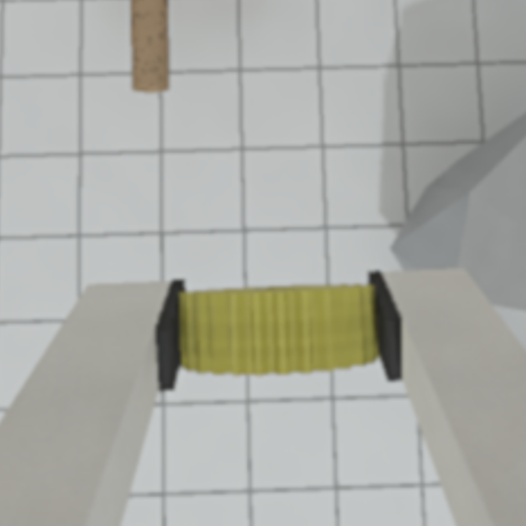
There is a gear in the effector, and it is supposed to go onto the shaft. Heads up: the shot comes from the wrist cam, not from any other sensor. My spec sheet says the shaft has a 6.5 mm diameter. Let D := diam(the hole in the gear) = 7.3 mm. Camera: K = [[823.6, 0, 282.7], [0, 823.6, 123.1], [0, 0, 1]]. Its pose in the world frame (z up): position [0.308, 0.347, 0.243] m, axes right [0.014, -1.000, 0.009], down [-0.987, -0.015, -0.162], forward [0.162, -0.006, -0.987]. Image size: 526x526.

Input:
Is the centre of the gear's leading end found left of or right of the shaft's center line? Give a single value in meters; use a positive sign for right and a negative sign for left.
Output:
+0.020

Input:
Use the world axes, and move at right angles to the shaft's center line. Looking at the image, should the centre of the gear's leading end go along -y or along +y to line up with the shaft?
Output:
+y

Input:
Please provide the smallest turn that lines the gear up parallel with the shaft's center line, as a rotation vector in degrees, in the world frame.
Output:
[0, 0, 0]

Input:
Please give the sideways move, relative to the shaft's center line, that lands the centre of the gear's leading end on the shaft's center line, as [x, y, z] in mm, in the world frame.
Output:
[-1.1, 20.0, -5.4]

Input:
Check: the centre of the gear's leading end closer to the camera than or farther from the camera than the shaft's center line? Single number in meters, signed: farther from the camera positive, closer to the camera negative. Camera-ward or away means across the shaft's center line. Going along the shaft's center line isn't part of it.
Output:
-0.007

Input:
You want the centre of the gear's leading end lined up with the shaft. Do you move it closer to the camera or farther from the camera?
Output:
Farther
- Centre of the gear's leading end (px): (277, 288)
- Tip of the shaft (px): (150, 89)
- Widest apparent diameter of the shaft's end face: 39 px
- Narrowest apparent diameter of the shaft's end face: 8 px
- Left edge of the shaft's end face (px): (131, 89)
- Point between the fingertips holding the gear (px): (277, 301)
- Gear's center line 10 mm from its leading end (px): (279, 354)
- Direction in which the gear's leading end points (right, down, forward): [-0.04, -0.99, 0.16]

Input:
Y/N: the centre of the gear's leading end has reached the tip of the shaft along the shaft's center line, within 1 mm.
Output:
No
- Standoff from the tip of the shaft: 0.034 m
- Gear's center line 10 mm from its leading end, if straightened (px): (279, 354)
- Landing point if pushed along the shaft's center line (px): (268, 77)
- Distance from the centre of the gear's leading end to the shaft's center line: 0.021 m
